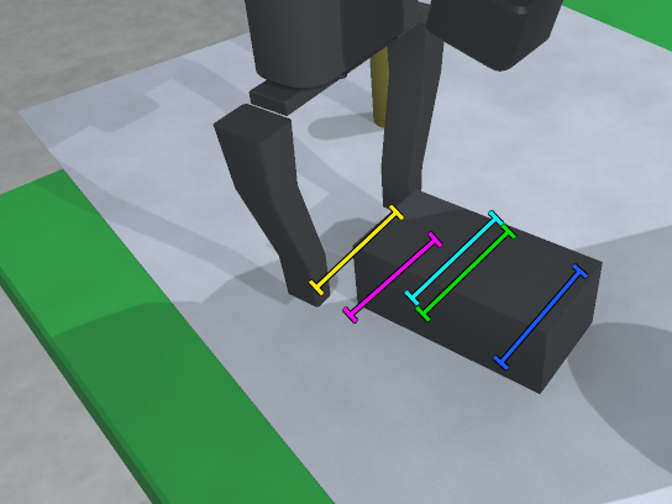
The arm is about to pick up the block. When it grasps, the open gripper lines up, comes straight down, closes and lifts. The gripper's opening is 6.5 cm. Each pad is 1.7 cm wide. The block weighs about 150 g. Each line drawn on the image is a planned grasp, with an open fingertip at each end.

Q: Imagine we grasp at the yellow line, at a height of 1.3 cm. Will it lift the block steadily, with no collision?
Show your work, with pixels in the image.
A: Open fingertips: (316, 287) and (396, 212)
Way in: clear.
Between the pads: nothing. They close 0.5 cm to the side of it.
Answer: No
